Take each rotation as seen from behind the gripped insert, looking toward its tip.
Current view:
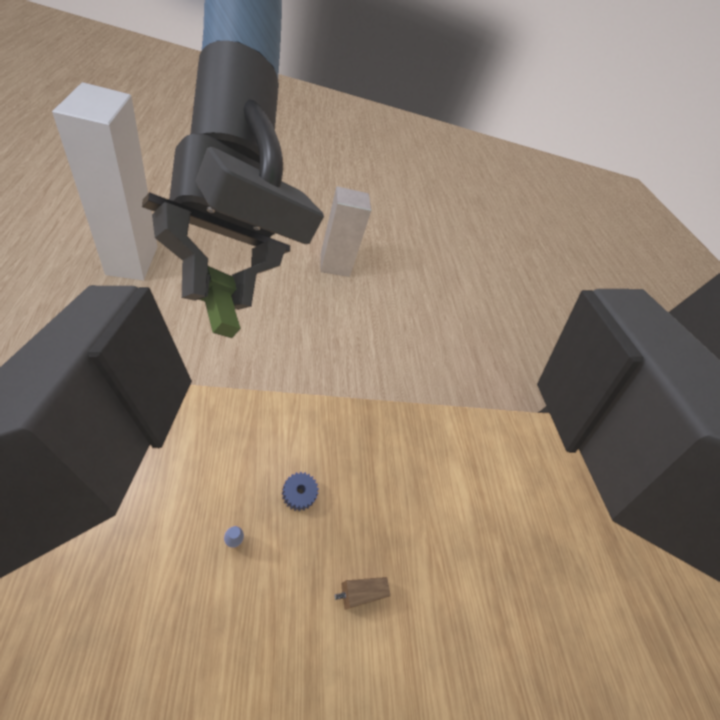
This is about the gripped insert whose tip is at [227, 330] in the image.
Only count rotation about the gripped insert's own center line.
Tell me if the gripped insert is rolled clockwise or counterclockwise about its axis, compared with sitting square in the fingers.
counterclockwise
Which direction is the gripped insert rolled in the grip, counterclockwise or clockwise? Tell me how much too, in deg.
counterclockwise, 9°
